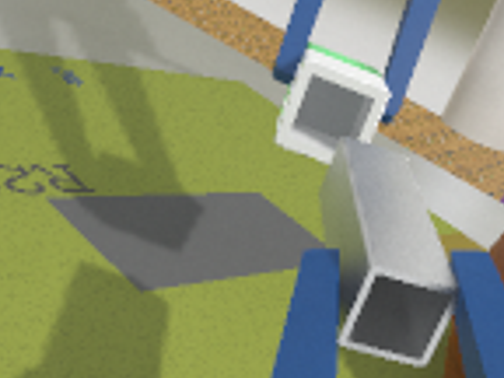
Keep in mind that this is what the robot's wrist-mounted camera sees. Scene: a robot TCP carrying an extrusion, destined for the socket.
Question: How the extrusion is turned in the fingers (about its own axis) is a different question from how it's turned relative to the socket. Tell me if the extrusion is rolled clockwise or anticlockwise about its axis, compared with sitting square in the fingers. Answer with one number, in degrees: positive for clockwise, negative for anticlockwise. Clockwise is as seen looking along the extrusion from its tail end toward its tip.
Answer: +20.8
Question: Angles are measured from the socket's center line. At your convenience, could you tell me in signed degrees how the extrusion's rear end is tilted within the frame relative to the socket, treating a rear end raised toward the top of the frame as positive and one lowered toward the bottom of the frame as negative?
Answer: -8.0°
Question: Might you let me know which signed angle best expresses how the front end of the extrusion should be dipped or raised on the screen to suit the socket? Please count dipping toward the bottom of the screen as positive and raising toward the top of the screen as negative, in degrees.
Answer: +8.0°
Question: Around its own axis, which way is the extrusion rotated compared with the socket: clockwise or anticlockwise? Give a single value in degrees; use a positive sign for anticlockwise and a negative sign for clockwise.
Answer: +1.7
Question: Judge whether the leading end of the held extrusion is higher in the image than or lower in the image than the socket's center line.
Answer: Lower
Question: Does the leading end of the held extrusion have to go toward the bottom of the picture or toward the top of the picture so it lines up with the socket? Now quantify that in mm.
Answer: Up, 6.7 mm
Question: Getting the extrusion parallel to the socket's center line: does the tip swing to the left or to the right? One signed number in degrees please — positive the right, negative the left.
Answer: +3.2
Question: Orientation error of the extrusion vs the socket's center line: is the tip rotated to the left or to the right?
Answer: Left
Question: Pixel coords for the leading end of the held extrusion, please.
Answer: (361, 176)
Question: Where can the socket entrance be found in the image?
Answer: (331, 117)
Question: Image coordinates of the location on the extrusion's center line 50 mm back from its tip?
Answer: (395, 303)
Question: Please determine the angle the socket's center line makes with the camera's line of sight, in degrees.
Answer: 11.2°
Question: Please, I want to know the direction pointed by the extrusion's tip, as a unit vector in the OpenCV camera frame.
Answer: [-0.07, -0.47, 0.88]
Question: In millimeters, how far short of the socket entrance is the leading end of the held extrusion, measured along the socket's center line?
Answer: Hard to tell when looking along the axis: about 14 to 35 mm. A side view would settle it.
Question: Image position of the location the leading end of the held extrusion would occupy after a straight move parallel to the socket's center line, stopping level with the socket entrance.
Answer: (355, 144)
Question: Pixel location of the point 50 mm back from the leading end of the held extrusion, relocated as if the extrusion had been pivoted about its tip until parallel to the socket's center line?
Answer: (378, 263)
